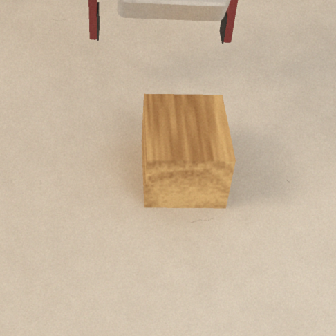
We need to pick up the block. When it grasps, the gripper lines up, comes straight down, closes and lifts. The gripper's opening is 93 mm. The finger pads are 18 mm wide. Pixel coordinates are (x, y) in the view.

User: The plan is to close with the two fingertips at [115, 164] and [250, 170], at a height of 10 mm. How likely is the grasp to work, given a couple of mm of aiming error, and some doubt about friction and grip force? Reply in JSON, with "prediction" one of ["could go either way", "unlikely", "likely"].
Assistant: {"prediction": "likely"}
